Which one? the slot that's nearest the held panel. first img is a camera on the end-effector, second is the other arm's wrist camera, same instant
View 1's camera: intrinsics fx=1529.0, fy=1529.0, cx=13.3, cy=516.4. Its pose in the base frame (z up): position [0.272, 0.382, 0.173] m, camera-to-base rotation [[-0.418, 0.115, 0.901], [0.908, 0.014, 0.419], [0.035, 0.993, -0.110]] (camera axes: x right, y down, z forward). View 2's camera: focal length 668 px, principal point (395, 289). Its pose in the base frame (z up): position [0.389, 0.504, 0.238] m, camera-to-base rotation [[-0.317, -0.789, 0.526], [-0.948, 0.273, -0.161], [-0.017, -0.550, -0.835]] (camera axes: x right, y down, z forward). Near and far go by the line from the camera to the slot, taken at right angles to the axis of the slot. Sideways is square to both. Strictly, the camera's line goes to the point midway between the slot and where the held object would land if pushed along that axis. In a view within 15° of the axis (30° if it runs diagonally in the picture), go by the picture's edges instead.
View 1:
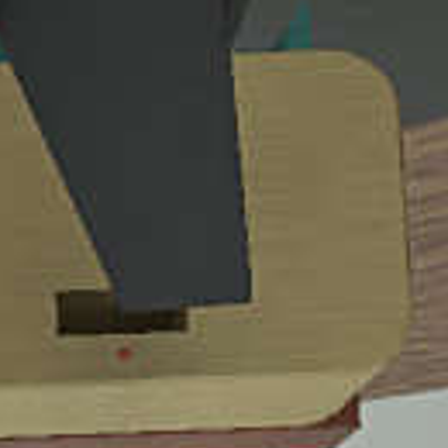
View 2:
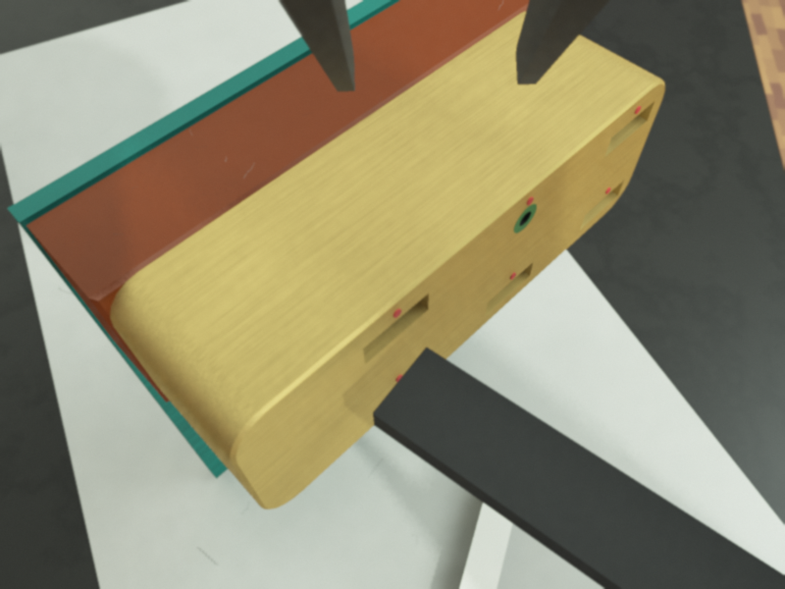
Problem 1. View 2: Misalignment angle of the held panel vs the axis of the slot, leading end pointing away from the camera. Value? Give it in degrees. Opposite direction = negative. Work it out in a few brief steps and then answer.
If it were straight, the held panel would be seen about 72° from end-on
It's seen about 75° from end-on
Its back end leans 75 - 72 = 3° further from the camera, so its leading end points nearer to the camera
=> -3

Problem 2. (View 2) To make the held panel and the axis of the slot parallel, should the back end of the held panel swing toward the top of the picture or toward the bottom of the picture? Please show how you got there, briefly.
Leading end at (399, 385)
50 mm back along its center line: (642, 548)
If it were straight, that would be at (617, 586)
The difference has a component of 45.1 px toward the top of the picture
At about 6.14 px/mm, that's 45.1 / 6.14 = 7.3 mm
Its back end leans asin(7.3 / 50) = 8° that way, so its leading end points toward the bottom of the picture
=> down

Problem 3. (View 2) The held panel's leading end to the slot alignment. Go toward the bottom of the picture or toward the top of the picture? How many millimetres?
7.9 mm up

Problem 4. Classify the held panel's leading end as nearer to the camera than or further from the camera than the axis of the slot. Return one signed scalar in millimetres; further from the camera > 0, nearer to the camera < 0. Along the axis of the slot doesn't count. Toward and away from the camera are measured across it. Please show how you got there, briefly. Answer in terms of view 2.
View 2: leading end at (399, 385), slot at (397, 328)
View 1: leading end at (186, 288), slot at (121, 311)
Let g be the gap along the axis, d the offset away from view 2's camera, and s the offset downward in view 2
s ≈ 7.9 mm
In view 2 it looks 7.5 mm out along the axis: 0.93 g + 0.37 d - 0.01 s = 7.5
In view 1 it looks 4.6 mm out along the axis: 0.25 g + 0.81 d + 0.54 s = 4.6
Solving: g = 9.1 mm, d = -2.4 mm
=> -2.4
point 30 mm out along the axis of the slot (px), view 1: (134, 249)
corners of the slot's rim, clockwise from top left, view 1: (55, 290), (185, 285), (188, 331), (57, 336)
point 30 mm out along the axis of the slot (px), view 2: (512, 429)
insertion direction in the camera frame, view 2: [-0.70, -0.59, 0.40]
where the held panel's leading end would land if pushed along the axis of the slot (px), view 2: (367, 355)
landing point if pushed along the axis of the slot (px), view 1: (180, 304)

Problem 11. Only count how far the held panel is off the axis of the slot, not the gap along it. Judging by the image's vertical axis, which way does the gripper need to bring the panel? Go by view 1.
Down

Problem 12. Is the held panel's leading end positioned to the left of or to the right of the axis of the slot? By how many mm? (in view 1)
8.1 mm right

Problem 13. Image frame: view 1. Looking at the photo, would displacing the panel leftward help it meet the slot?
Yes
